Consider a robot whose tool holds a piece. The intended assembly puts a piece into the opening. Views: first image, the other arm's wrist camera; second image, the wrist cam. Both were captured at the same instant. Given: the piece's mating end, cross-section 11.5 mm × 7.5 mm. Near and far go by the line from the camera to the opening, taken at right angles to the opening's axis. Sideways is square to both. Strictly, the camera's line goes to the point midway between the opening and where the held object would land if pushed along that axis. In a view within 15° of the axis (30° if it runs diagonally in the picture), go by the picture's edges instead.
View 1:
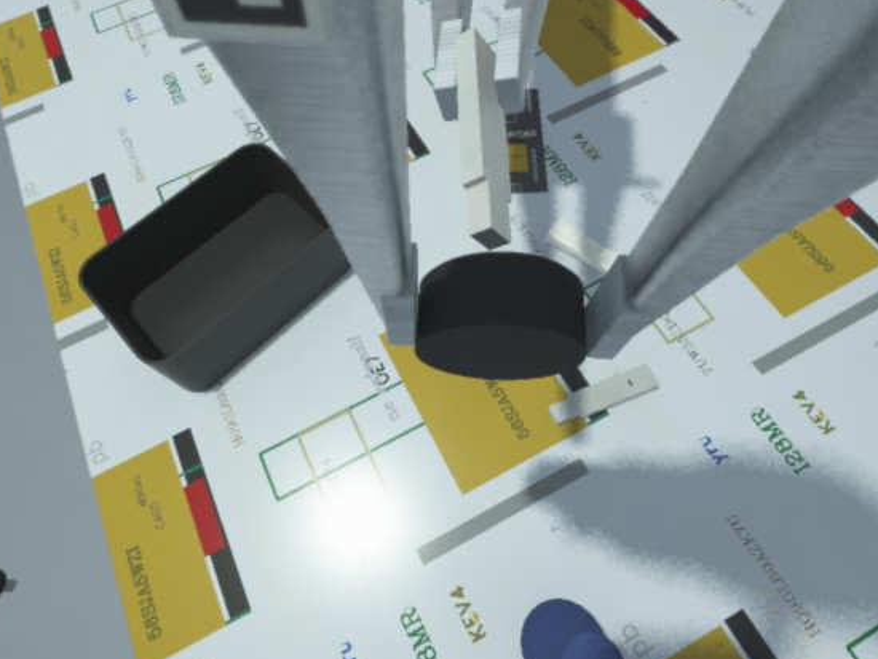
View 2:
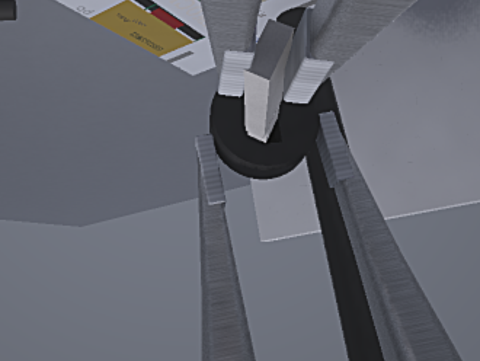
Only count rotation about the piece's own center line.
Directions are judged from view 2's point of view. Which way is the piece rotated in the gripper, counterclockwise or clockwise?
Clockwise
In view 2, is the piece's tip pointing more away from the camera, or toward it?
Away
